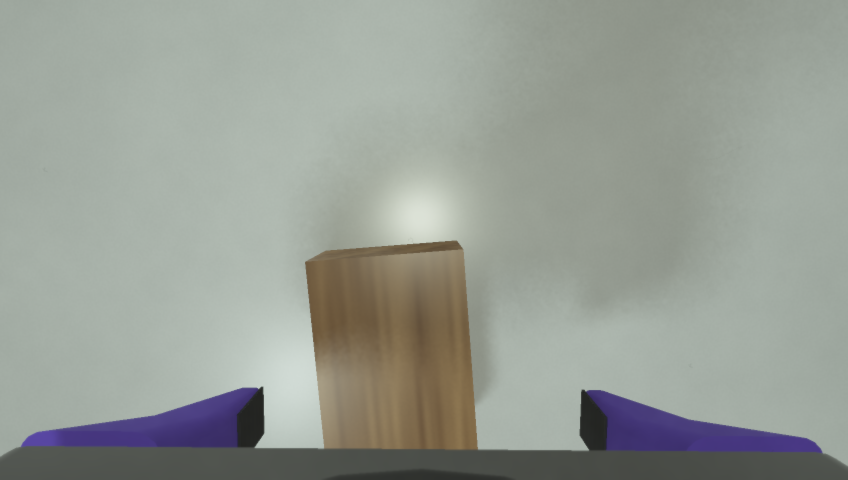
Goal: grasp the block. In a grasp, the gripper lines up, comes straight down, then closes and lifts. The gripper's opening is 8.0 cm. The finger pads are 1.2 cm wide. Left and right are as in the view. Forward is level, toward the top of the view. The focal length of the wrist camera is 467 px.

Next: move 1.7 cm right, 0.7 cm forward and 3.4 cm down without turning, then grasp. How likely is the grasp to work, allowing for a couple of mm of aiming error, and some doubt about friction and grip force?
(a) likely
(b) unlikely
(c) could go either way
b
